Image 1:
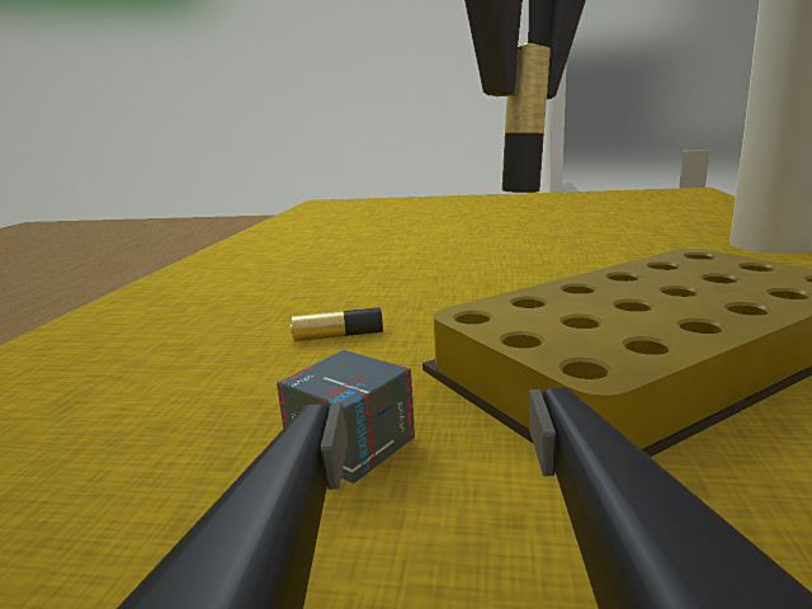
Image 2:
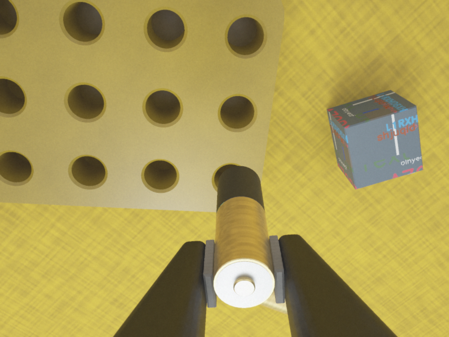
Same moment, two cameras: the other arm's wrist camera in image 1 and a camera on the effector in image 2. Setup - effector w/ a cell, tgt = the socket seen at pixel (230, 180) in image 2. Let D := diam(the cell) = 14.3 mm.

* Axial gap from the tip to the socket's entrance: 57.5 mm
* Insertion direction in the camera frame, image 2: [-0.07, -0.42, 0.91]
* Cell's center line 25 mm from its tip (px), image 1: (525, 122)
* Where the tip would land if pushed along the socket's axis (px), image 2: (226, 127)
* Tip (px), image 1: (520, 191)
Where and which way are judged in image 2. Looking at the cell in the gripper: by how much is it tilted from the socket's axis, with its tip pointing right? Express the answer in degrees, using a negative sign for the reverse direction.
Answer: 4
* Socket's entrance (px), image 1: (472, 317)
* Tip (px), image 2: (239, 184)
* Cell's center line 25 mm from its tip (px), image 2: (241, 225)
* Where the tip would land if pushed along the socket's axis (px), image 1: (519, 331)
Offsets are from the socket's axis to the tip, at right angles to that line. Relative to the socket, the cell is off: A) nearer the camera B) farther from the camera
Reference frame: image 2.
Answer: A
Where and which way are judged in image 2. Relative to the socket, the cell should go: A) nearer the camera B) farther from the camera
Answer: B
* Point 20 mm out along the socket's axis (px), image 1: (471, 274)
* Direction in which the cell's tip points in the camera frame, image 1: [-0.01, 0.96, 0.28]
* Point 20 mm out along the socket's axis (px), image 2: (234, 200)
